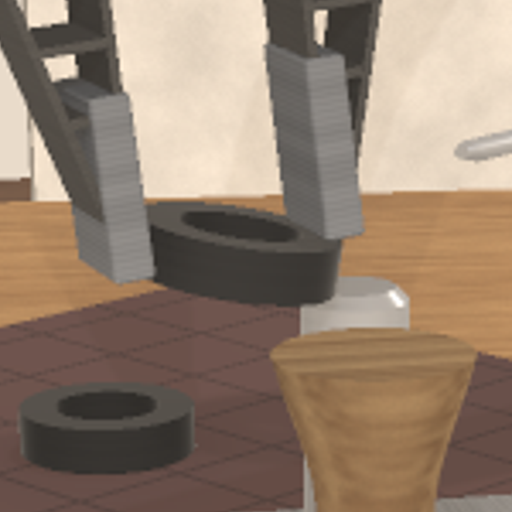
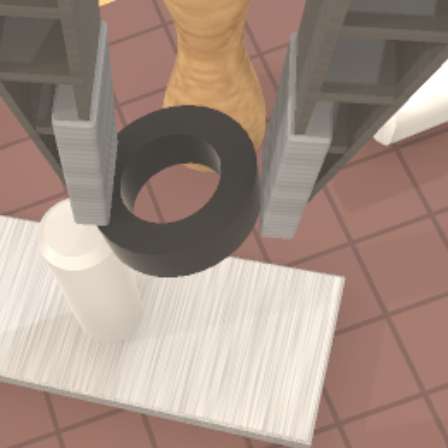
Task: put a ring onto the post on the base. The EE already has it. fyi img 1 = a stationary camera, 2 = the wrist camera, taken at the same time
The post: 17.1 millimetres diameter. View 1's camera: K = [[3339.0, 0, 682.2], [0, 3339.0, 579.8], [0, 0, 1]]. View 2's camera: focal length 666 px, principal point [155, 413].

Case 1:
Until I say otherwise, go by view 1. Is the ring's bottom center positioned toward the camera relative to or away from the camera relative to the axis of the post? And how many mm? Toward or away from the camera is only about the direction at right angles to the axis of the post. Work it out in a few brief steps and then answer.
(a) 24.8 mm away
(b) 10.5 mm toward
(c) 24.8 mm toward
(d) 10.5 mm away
View 1: bottom at [232, 279], post at [354, 286]
View 2: bottom at [180, 204], post at [75, 227]
Let g be the gap along the axis, d the offset away from view 1's camera, and s the offset to the right in view 1
s ≈ -18.9 mm
In view 1 it looks 1.0 mm out along the axis: 0.97 g + 0.24 d = 1.0
In view 2 it looks 20.5 mm across the axis (right is positive): -0.73 d - 0.68 s = 20.5
Solving: g = 3.6 mm, d = -10.5 mm
So: b
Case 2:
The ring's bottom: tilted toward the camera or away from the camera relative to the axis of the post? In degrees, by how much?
toward, 2 deg
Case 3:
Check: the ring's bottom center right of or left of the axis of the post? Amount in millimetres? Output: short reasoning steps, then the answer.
Bottom at [232, 279], post at [354, 286]
Gap along the axis ≈ 3.8 mm
Pushed straight on, it lands at [233, 303]
Its miss has a component of 121.7 px left
Scale that way ≈ 6.45 px/mm
Offset = 121.7 / 6.45 = 18.9 mm
So: left, 18.9 mm
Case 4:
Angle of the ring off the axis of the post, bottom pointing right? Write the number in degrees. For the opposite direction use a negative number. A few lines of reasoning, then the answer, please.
Bottom at [232, 279]
10 mm back along its center line: [241, 216]
If it were straight, that would be at [231, 216]
The difference has a component of 10.4 px right
At about 6.59 px/mm, that's 10.4 / 6.59 = 1.6 mm
Its upper end leans asin(1.6 / 10) = 9° that way, so its bottom points left
So: -9
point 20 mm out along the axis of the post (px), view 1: [353, 161]
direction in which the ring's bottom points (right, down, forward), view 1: [-0.17, 0.95, 0.28]
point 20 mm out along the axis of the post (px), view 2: [49, 165]
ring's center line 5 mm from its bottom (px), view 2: [174, 189]
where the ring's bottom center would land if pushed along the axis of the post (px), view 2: [181, 215]
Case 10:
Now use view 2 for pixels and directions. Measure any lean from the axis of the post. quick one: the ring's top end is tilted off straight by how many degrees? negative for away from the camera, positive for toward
-4°
